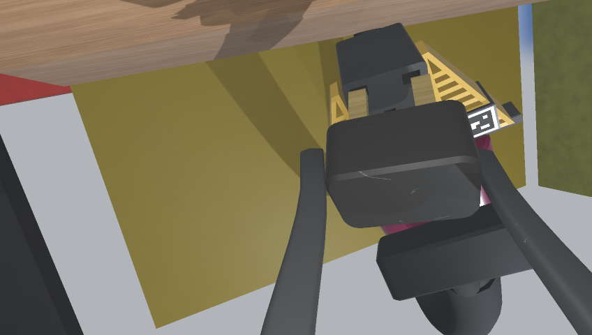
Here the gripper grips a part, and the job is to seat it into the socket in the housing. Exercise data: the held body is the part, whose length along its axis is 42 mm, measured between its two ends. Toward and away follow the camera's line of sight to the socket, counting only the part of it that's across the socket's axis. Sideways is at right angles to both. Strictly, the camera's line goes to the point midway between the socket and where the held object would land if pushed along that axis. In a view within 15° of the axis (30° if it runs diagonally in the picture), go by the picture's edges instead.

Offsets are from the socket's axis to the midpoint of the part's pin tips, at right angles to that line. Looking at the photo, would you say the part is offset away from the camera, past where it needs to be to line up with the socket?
No

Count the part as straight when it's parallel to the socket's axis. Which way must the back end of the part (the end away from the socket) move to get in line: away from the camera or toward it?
Toward it

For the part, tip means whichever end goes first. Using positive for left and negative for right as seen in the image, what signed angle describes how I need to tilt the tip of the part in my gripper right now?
9°

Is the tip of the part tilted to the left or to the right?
The tip is tilted to the right.
